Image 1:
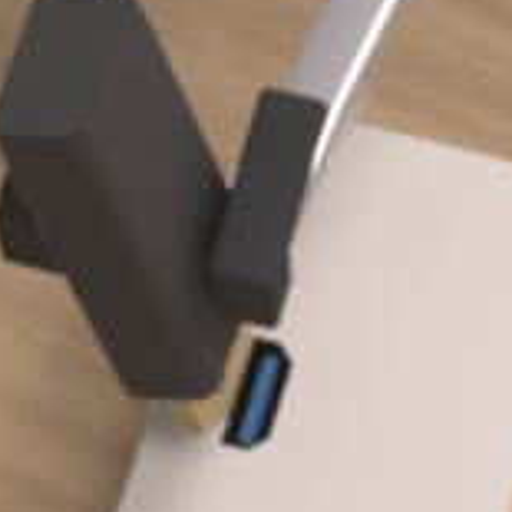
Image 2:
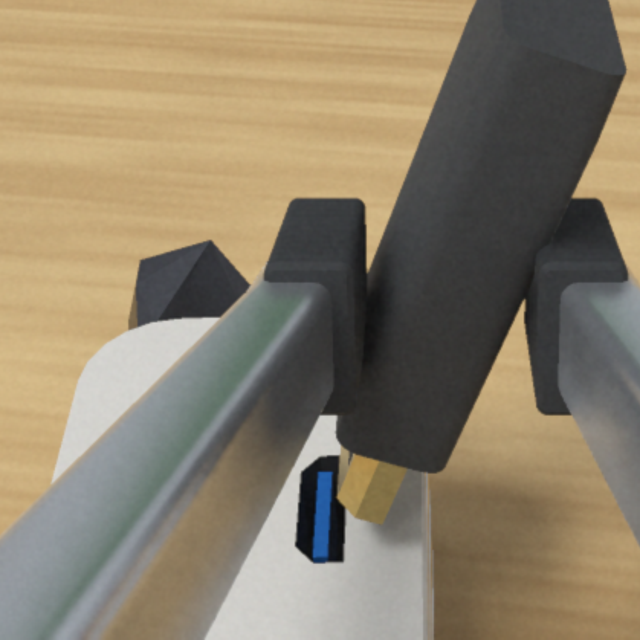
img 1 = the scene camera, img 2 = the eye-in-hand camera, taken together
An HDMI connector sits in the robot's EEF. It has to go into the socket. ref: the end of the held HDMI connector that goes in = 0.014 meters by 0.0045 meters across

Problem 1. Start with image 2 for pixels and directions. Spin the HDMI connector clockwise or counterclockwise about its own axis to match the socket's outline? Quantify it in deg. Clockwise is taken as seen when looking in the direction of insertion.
1 deg counterclockwise
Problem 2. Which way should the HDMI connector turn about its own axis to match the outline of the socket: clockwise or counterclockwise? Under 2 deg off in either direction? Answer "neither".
neither
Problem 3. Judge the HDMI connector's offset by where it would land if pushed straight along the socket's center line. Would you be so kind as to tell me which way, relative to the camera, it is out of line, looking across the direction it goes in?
Away from the camera
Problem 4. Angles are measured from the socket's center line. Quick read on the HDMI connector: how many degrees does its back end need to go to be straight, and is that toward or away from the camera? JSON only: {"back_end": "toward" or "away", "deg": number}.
{"back_end": "toward", "deg": 2}
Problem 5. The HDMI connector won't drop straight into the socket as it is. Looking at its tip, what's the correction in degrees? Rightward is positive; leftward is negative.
+22°
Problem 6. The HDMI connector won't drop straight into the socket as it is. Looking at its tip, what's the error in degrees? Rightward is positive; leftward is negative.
-22°
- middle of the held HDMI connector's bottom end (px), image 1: [220, 378]
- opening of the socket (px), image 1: [259, 395]
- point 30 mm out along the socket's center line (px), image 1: [288, 211]
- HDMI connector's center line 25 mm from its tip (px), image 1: [144, 226]
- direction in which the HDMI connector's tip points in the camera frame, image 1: [0.33, 0.56, 0.76]
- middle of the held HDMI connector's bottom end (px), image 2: [361, 471]
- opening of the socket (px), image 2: [322, 507]
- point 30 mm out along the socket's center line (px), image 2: [293, 260]
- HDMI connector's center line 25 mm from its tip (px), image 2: [449, 265]
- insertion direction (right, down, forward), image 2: [0.03, 0.79, 0.61]
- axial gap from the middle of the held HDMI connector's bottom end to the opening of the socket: 0.32 cm
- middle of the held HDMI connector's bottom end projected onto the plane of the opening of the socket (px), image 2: [363, 494]
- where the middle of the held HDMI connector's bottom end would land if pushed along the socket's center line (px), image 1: [217, 397]
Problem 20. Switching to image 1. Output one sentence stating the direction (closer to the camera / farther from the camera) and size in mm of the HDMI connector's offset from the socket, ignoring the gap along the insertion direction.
The HDMI connector is 1.0 mm closer to the camera.
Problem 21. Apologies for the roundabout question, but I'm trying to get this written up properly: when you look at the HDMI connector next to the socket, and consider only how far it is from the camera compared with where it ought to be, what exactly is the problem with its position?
It's too close to the camera
